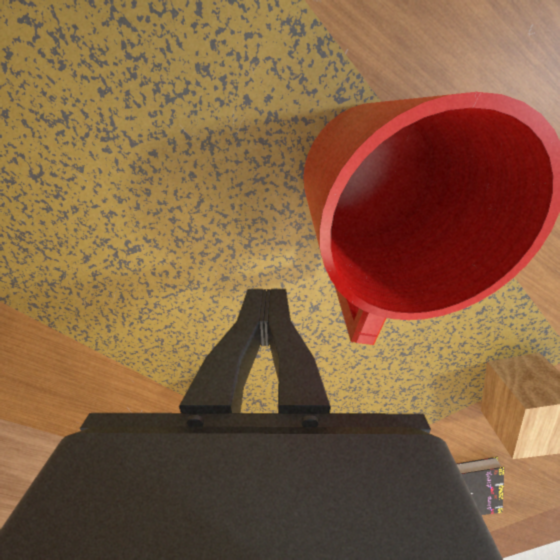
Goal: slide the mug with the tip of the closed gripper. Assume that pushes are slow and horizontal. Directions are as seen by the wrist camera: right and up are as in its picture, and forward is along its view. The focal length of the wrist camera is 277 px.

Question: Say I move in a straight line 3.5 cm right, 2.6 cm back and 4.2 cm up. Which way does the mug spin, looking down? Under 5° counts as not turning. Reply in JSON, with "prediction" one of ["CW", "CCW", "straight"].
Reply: {"prediction": "CW"}
